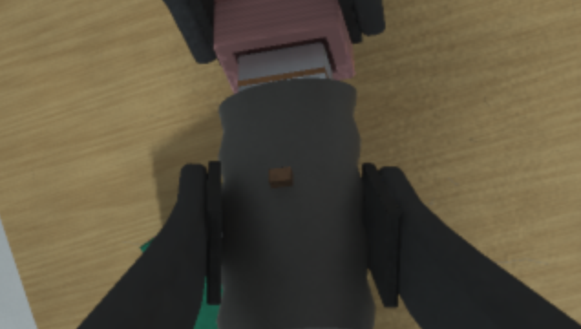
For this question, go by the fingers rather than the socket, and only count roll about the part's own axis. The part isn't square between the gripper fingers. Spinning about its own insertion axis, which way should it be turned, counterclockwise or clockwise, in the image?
clockwise
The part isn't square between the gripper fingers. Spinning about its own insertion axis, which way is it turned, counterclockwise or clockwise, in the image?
counterclockwise
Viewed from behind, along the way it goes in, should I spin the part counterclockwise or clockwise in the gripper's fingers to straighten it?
clockwise
